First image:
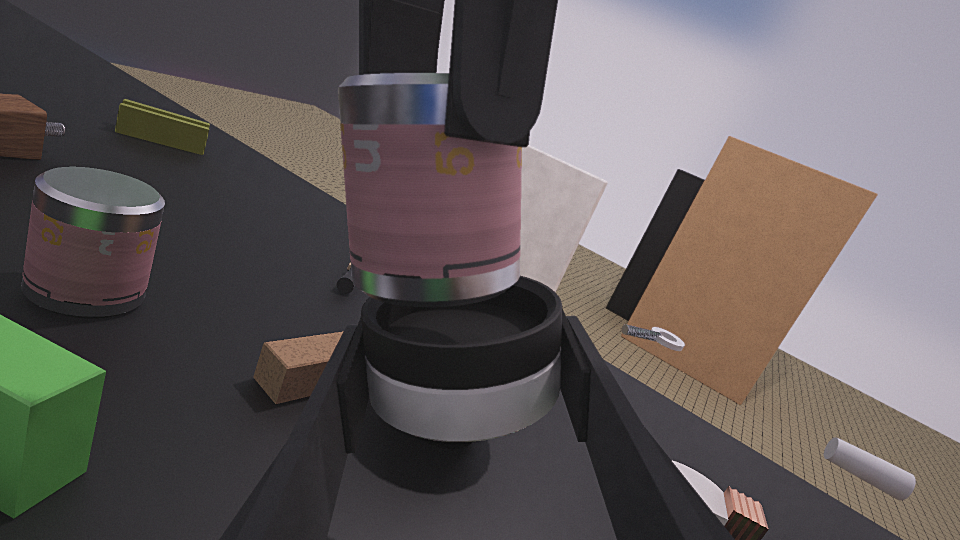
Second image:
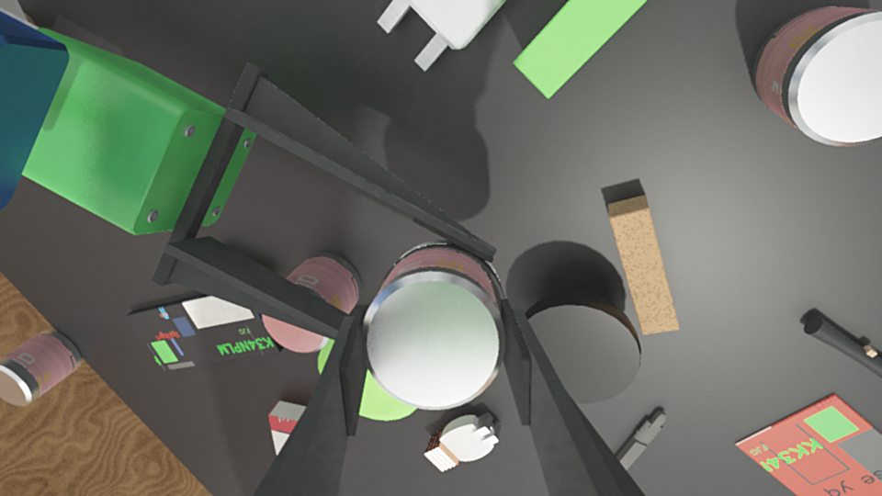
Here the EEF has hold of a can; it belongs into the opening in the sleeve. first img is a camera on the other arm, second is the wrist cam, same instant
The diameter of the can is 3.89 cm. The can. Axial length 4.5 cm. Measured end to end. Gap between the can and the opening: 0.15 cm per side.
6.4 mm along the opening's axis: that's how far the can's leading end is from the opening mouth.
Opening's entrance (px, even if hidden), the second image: (440, 312)
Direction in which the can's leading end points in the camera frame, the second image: [0.03, -0.16, 0.99]
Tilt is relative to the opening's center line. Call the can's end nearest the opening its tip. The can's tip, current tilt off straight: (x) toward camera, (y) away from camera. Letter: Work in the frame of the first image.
x
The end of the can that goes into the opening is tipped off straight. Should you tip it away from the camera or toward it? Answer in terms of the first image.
away
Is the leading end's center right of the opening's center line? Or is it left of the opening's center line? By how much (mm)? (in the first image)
Left, 5.7 mm
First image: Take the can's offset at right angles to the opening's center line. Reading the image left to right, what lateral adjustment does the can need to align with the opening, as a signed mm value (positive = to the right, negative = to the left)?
+5.7 mm
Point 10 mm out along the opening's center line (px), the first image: (460, 262)
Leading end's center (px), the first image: (437, 281)
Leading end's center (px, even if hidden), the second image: (438, 299)
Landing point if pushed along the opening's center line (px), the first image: (438, 307)
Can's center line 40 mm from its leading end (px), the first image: (432, 104)
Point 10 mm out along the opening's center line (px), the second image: (438, 320)
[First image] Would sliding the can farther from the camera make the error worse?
No
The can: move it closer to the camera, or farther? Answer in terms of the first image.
Farther
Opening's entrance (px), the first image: (461, 301)
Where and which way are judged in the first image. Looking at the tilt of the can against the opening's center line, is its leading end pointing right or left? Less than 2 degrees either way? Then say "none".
none
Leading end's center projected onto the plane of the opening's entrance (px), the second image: (439, 295)
